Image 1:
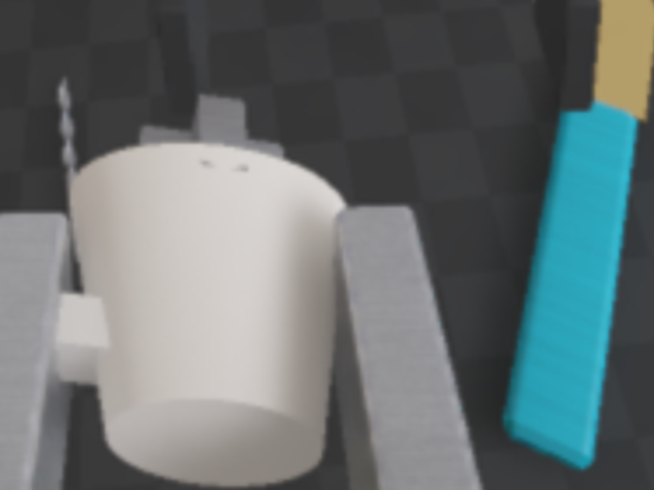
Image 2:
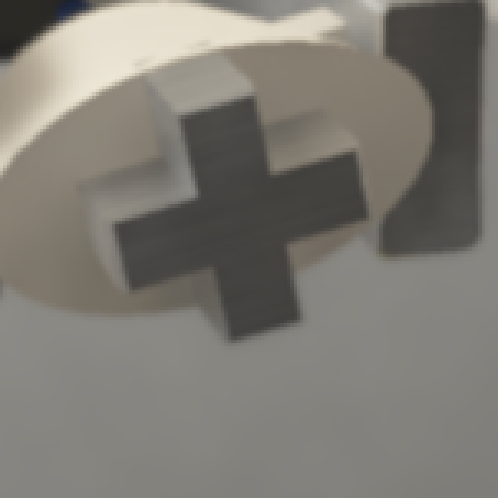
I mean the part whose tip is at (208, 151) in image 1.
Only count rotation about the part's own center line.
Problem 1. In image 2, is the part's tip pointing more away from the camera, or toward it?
toward
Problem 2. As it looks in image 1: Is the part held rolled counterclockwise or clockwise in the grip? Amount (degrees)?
clockwise, 11°
